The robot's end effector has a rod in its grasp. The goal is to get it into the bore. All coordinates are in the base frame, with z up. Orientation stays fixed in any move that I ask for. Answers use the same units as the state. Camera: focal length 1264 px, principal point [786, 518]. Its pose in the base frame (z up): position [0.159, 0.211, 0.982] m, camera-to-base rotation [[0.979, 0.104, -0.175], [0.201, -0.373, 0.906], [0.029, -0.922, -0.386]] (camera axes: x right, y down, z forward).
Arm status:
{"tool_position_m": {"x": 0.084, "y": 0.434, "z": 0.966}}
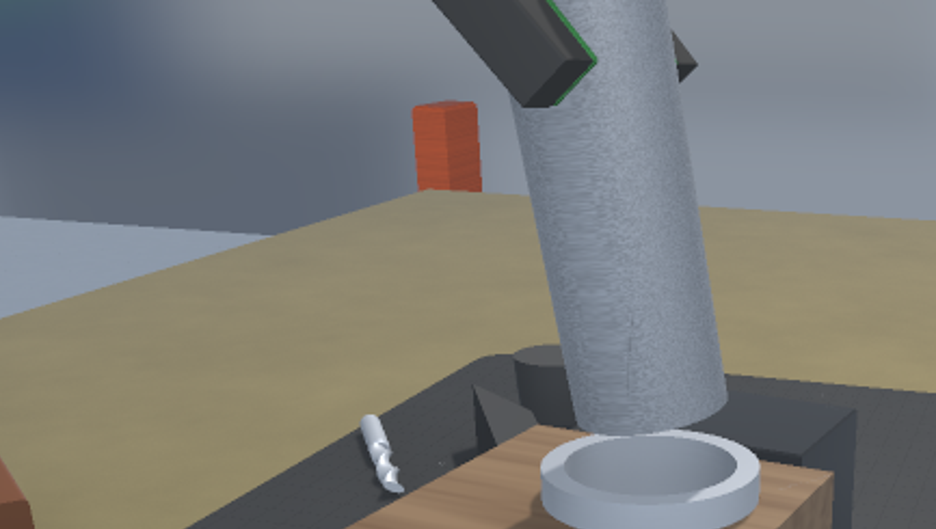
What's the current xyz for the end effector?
{"x": 0.084, "y": 0.434, "z": 0.966}
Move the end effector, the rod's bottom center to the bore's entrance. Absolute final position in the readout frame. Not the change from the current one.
{"x": 0.084, "y": 0.431, "z": 0.955}
